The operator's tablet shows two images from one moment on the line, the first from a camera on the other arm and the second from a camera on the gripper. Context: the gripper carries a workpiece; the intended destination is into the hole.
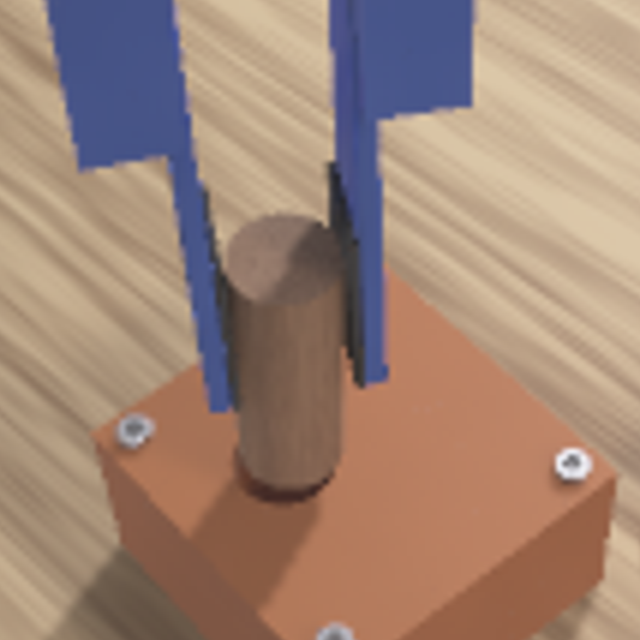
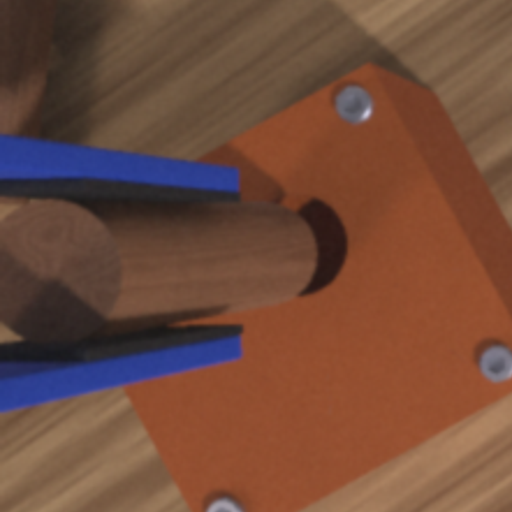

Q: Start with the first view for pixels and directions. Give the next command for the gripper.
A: Tilt the workpiece's rear end 2° to the left, pivoting on its tip. Shift the workpiece 1.5 mm to the left and 1.7 mm away from the viewer. Then guide it straight in.
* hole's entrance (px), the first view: (284, 460)
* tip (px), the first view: (291, 444)
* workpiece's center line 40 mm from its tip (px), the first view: (285, 288)
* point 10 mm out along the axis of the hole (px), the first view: (279, 424)
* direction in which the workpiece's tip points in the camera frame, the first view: [-0.07, 0.55, 0.83]
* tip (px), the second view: (266, 253)
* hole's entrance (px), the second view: (296, 245)
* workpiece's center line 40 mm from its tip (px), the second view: (92, 269)
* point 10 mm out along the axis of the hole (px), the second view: (267, 245)
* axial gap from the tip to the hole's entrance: 6.7 mm
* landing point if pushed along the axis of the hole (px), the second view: (285, 253)
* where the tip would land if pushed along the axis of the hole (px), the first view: (294, 467)
